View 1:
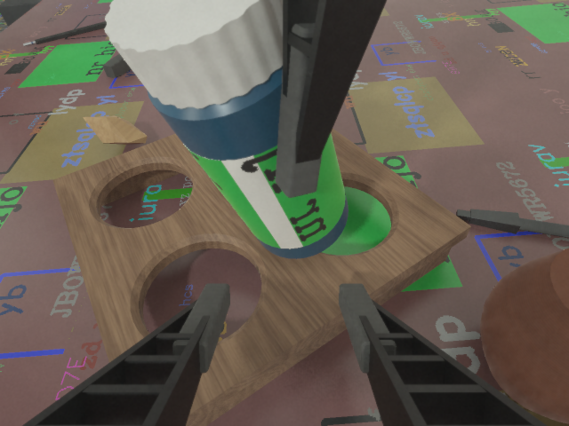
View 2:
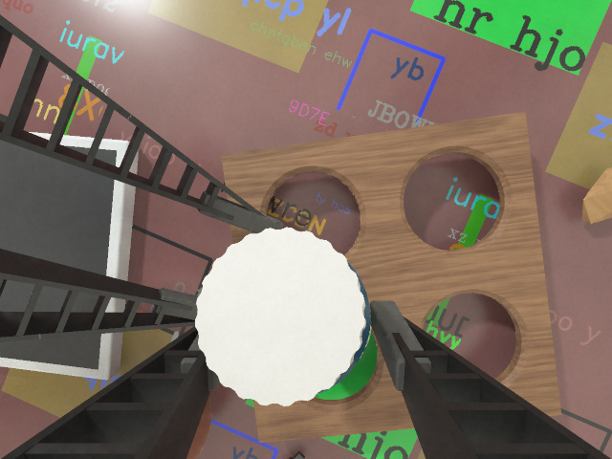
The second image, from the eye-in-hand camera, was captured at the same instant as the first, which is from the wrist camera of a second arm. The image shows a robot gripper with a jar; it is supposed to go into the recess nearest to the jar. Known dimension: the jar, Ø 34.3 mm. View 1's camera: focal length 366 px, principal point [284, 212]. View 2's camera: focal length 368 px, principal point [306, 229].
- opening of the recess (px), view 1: [338, 209]
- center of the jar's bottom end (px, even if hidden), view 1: [300, 216]
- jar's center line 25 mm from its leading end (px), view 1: [281, 177]
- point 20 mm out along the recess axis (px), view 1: [341, 168]
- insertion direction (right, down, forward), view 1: [0.06, 0.69, 0.72]
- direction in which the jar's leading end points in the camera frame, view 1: [0.26, 0.48, 0.84]
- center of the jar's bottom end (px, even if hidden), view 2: [328, 322]
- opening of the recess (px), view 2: [330, 359]
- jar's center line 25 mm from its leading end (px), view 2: [319, 320]
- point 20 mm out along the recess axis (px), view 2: [330, 379]
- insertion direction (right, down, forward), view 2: [0.06, -0.02, 1.00]
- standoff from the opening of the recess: 5.7 mm
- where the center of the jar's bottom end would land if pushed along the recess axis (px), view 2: [328, 318]
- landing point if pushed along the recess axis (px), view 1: [301, 226]

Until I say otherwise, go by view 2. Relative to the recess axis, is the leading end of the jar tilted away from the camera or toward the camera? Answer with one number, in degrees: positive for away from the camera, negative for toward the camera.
17

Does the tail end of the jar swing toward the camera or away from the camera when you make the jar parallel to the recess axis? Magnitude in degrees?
17° away

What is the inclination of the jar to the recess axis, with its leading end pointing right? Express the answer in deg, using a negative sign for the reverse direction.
7

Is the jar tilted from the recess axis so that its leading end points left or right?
right

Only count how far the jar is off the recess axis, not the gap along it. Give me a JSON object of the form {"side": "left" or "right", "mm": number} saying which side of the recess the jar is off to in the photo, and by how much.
{"side": "left", "mm": 0.6}

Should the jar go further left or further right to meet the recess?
right

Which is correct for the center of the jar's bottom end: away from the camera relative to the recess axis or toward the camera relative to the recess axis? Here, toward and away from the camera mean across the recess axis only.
toward

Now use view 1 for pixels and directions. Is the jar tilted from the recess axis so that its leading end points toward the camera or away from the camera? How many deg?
15° away

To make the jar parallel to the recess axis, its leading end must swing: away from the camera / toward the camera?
toward
